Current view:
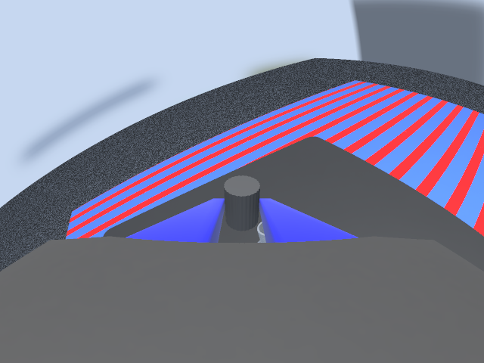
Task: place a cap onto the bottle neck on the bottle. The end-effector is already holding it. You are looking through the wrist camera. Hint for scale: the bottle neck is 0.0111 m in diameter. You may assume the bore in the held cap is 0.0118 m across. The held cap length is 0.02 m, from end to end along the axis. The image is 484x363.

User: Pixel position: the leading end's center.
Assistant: [242, 219]

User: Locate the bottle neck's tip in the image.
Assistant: [267, 227]

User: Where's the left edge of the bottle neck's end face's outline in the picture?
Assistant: [257, 230]

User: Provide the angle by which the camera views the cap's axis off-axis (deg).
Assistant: 47

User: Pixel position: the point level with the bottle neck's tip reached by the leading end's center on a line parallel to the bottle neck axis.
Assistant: [246, 231]

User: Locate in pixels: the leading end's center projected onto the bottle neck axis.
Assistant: [264, 214]

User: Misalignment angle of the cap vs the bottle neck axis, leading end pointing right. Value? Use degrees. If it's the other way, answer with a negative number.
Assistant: -14
